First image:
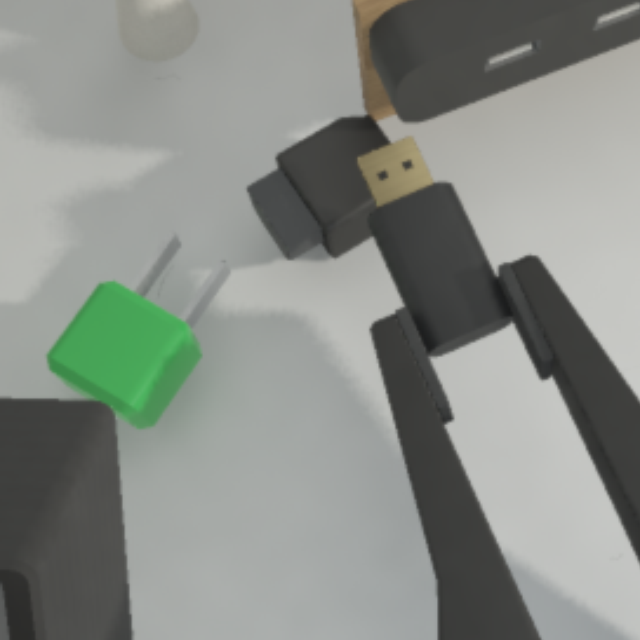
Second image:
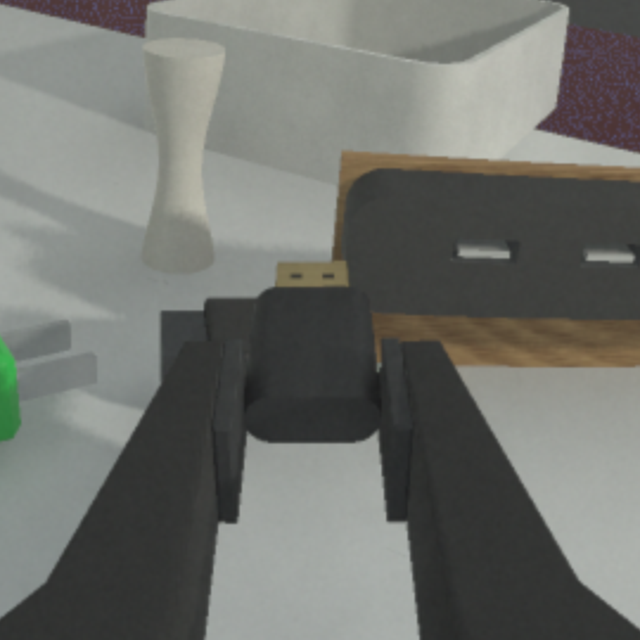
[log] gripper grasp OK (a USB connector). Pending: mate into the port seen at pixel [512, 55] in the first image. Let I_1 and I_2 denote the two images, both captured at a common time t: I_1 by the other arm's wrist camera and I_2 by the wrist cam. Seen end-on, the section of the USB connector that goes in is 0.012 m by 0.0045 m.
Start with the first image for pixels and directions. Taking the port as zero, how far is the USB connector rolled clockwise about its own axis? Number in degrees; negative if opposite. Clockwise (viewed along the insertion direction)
-5
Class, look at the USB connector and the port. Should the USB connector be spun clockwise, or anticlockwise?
clockwise
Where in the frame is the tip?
(385, 150)
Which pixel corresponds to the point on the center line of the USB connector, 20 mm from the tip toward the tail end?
(425, 236)
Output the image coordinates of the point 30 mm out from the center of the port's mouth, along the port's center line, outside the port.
(575, 179)
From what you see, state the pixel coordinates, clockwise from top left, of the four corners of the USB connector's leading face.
(356, 157), (411, 134), (413, 143), (359, 167)
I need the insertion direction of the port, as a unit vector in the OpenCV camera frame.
[-0.41, -0.88, 0.25]
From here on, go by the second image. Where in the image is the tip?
(312, 272)
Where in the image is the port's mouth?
(486, 251)
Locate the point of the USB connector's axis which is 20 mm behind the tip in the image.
(312, 332)
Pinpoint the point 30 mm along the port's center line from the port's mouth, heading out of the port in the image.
(520, 336)
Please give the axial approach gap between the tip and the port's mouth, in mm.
9
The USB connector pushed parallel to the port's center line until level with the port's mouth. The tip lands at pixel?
(312, 250)
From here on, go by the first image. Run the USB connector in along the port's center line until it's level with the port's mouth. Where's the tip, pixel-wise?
(368, 114)
